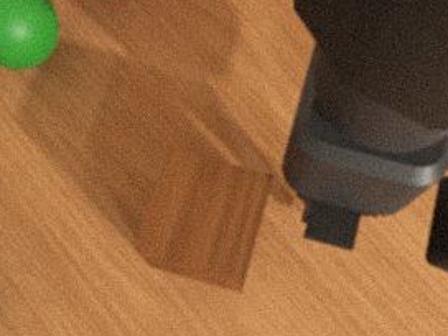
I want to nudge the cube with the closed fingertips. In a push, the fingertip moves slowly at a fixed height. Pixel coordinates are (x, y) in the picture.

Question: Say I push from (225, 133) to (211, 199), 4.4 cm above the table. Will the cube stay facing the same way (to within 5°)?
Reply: Yes
